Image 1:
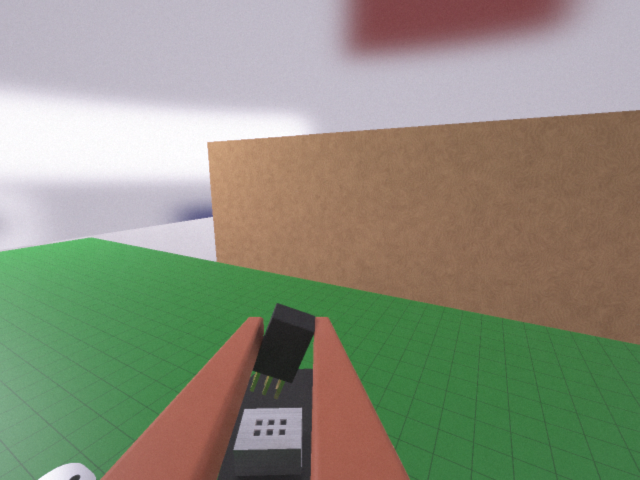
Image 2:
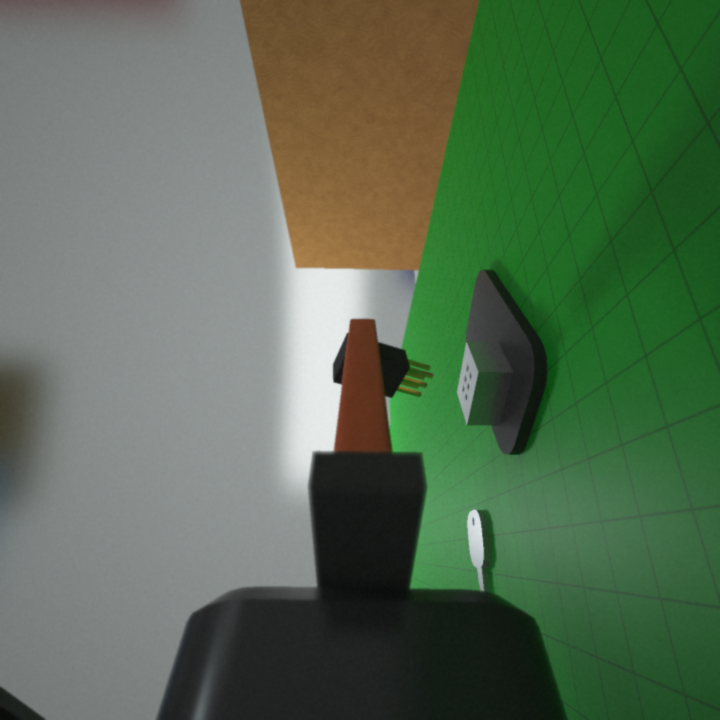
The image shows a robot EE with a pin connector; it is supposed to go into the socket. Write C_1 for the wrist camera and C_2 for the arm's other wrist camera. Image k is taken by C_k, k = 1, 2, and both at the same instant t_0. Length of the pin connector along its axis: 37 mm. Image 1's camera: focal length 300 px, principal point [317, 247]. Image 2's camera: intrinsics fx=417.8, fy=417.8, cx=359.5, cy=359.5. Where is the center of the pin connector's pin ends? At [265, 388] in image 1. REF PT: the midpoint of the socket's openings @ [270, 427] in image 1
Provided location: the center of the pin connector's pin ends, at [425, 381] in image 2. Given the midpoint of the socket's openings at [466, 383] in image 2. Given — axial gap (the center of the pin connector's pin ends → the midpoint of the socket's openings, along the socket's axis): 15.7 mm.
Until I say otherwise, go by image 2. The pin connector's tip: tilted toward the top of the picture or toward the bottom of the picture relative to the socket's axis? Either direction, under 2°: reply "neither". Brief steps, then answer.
Tip at [425, 381]
30 mm back along its center line: [355, 361]
If it were straight, that would be at [350, 380]
The difference has a component of 17.9 px toward the top of the picture
At about 2.56 px/mm, that's 17.9 / 2.56 = 7.0 mm
Its rear end leans asin(7.0 / 30) = 13° that way, so its tip points toward the bottom of the picture
So: down
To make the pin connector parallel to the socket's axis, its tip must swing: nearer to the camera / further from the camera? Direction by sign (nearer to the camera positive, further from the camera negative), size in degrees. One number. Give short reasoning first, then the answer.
If it were straight, the pin connector would be seen about 81° from end-on
It's seen about 65° from end-on
Its rear end leans 81 - 65 = 16° nearer to the camera, so its tip points further from the camera
So: 16
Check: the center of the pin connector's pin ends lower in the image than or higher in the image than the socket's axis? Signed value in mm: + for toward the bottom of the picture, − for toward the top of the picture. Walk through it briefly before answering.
Tip at [425, 381], socket at [466, 383]
Gap along the axis ≈ 15.7 mm
Pushed straight in, it lands at [464, 382]
Its miss has a component of 1.0 px toward the top of the picture
Scale that way ≈ 2.52 px/mm
Offset = 1.0 / 2.52 = 0.4 mm
So: -0.4
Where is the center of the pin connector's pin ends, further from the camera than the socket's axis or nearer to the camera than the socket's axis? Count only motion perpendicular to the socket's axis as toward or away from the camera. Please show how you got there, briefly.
Image 2: tip at [425, 381], socket at [466, 383]
Image 1: tip at [265, 388], socket at [270, 427]
Let g be the gap along the axis, d the offset away from image 2's camera, and s the offset downward in image 2
s ≈ -0.4 mm
In image 2 it looks 16.2 mm out along the axis: 0.97 g + 0.25 d = 16.2
In image 1 it looks -1.5 mm across the axis (right is positive): -0.47 d - 0.88 s = -1.5
Solving: g = 15.7 mm, d = 3.9 mm
So: further
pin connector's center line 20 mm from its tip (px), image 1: [280, 350]
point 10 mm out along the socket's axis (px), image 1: [269, 406]
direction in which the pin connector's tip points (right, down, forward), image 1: [-0.36, 0.88, 0.30]
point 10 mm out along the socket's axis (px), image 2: [441, 382]
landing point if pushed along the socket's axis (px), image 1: [266, 420]
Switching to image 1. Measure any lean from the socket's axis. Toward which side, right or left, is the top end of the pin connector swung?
right
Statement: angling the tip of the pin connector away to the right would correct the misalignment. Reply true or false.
true
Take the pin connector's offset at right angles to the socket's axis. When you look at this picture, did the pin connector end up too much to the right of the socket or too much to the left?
left
